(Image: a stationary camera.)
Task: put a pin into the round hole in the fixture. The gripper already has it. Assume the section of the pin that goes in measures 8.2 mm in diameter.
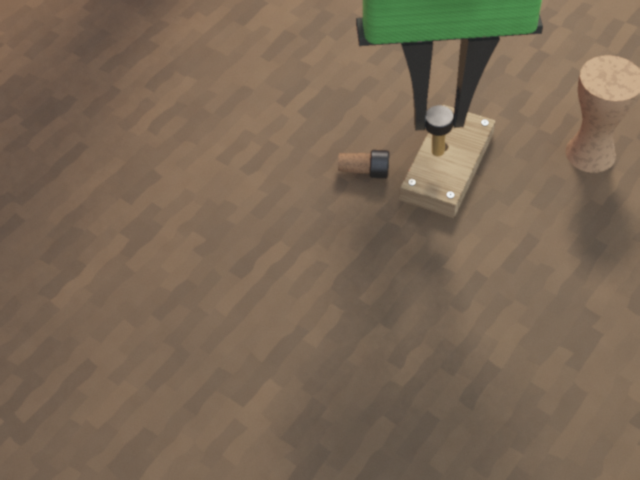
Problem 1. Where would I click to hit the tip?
(438, 151)

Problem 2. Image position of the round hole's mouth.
(441, 146)

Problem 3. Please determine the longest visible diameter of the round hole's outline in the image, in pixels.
13 px

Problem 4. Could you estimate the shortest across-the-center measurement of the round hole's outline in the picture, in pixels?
10 px

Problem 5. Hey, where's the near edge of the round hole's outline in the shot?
(441, 151)

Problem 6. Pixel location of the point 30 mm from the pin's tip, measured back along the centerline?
(439, 118)

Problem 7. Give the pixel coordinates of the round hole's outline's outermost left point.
(435, 146)

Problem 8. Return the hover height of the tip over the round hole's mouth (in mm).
16 mm

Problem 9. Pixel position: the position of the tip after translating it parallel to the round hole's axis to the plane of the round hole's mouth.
(436, 167)

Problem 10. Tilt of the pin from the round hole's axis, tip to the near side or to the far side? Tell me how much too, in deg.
0 deg

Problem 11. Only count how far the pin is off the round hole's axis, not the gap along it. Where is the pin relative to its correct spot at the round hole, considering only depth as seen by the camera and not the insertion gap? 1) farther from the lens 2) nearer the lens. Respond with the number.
2

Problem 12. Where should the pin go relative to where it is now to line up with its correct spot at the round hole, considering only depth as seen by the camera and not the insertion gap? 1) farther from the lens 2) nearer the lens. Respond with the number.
1

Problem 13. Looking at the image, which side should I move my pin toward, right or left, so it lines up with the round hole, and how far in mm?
Right, 2 mm
